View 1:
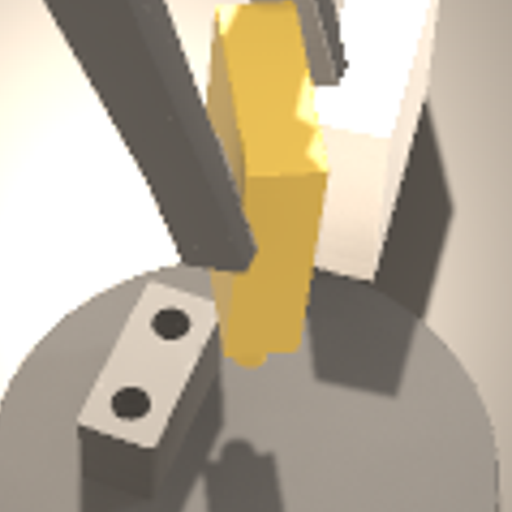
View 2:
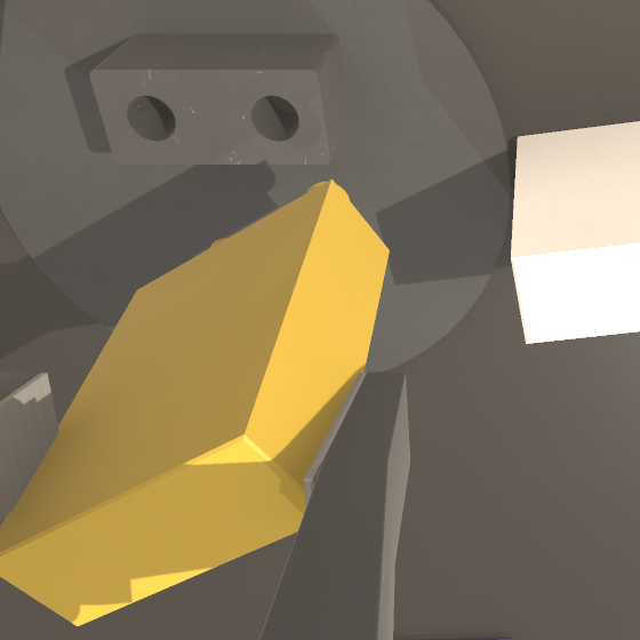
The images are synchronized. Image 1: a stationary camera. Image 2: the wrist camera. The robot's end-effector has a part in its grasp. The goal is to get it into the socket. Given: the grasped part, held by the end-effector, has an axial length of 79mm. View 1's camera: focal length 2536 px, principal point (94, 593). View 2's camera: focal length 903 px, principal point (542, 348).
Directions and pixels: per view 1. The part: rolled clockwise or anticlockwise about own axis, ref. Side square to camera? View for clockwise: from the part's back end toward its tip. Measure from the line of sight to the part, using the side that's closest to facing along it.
anticlockwise
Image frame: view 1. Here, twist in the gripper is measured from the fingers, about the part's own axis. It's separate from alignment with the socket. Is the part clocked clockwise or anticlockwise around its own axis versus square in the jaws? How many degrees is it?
30° anticlockwise
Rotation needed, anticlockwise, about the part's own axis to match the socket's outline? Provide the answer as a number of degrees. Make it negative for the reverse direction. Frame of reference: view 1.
-30
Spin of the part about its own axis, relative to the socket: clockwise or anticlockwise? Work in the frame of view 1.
anticlockwise
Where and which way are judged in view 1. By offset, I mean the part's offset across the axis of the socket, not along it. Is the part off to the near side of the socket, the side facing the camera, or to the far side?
far
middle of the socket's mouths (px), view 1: (151, 363)
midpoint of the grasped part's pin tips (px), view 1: (241, 311)
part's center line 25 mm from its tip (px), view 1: (250, 245)
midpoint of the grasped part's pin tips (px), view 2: (279, 227)
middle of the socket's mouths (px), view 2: (213, 118)
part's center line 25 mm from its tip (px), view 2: (249, 300)
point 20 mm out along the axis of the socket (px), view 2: (180, 160)
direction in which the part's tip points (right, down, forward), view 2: [-0.02, -0.62, 0.78]
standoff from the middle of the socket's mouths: 13 mm
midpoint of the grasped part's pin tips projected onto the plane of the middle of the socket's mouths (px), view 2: (293, 197)
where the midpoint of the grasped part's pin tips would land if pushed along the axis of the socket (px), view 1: (239, 343)
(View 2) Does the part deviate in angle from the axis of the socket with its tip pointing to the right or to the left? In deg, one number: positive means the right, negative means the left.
-1
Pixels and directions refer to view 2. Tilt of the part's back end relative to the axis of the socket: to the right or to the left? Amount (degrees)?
1° right
